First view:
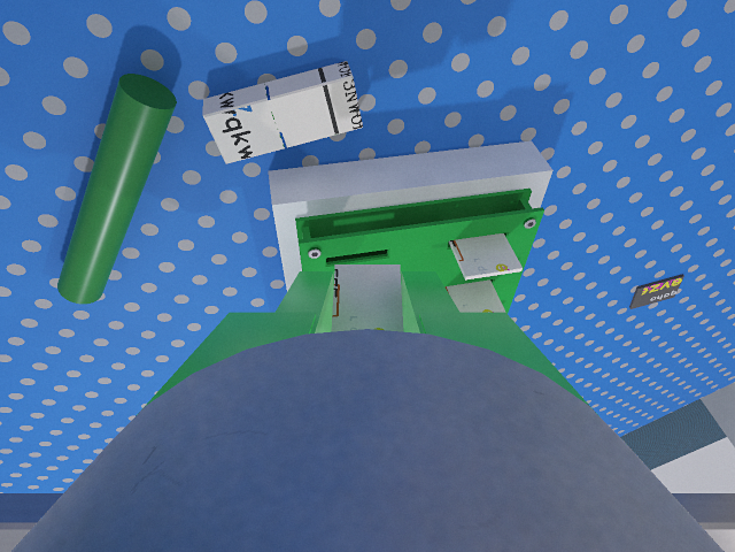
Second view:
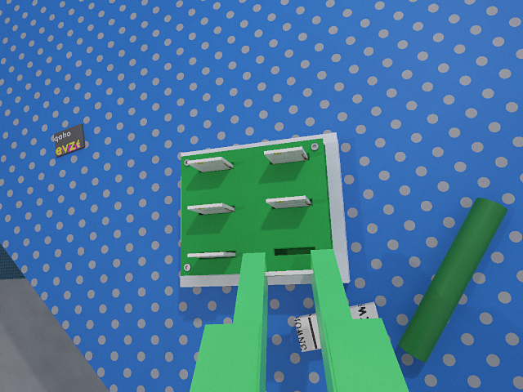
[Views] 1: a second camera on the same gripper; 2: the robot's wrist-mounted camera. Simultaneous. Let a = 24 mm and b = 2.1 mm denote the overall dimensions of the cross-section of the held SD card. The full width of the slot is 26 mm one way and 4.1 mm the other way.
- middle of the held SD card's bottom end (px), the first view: (367, 266)
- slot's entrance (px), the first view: (357, 258)
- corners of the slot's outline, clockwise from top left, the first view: (326, 259), (388, 250), (388, 257), (326, 265)
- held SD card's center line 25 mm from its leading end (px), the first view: (367, 322)
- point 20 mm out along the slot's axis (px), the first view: (367, 295)
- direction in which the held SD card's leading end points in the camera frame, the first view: [0.00, -0.77, 0.63]
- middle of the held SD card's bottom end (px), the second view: (289, 273)
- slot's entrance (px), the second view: (294, 251)
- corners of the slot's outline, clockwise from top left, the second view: (274, 249), (314, 247), (315, 253), (274, 255)
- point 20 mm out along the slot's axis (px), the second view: (287, 250)
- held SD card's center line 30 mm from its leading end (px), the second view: (289, 273)
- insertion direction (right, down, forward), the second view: [0.27, 0.17, 0.95]
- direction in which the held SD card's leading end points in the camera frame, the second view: [0.08, 0.22, 0.97]
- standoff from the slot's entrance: 17.1 mm
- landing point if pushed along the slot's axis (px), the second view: (294, 272)
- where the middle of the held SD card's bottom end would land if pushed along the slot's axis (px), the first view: (358, 234)

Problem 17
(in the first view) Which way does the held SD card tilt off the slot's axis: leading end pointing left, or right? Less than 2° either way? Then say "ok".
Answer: right

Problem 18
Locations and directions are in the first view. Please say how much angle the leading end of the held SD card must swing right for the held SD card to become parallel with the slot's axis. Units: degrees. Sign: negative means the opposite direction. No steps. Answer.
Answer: -12

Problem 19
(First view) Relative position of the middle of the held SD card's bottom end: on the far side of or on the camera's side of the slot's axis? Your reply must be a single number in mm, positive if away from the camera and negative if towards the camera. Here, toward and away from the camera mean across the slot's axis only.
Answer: -12.9

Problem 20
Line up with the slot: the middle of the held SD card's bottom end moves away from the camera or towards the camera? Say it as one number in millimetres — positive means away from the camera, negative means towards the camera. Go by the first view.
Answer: 12.9
